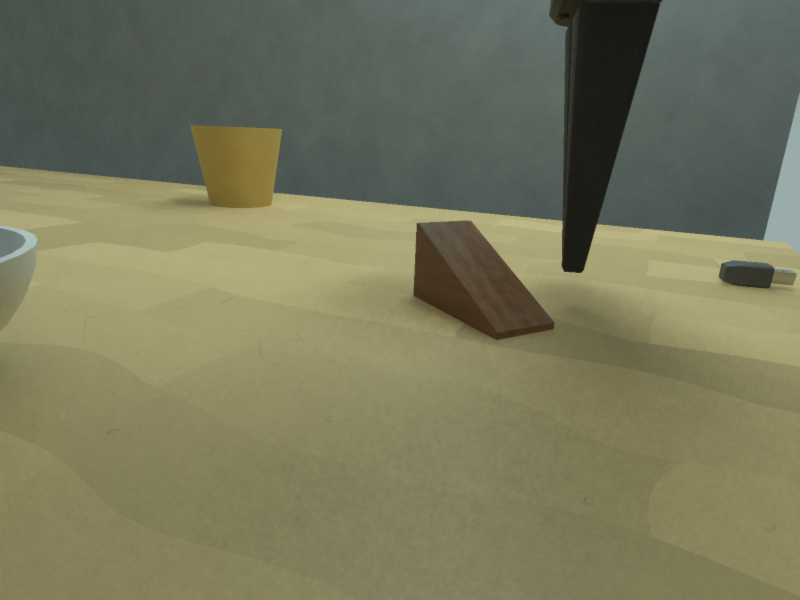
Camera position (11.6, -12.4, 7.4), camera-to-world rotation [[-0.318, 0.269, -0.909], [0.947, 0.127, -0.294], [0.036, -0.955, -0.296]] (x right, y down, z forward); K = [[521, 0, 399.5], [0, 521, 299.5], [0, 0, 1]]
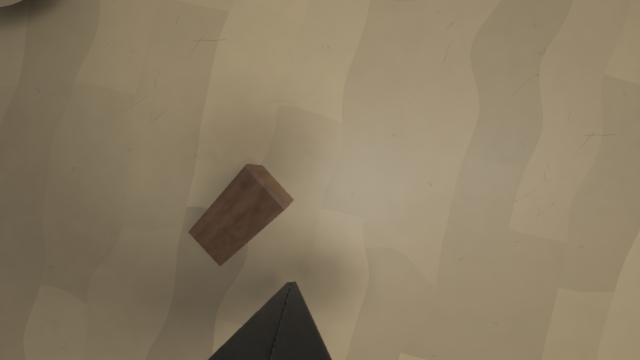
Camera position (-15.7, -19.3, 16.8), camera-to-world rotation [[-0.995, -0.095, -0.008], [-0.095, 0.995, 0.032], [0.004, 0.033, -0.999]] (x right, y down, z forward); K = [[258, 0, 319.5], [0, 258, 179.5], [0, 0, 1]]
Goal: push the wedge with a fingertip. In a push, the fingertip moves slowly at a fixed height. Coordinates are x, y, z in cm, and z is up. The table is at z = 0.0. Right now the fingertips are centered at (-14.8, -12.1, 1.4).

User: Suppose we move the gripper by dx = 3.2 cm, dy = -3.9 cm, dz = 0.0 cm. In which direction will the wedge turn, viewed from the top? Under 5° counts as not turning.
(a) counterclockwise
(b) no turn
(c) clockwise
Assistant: c

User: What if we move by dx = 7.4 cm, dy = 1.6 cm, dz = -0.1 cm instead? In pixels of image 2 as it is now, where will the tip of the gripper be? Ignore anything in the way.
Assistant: (169, 302)

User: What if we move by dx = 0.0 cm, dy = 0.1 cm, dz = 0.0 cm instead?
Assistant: (292, 289)

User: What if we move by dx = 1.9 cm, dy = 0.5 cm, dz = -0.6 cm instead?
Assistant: (262, 289)
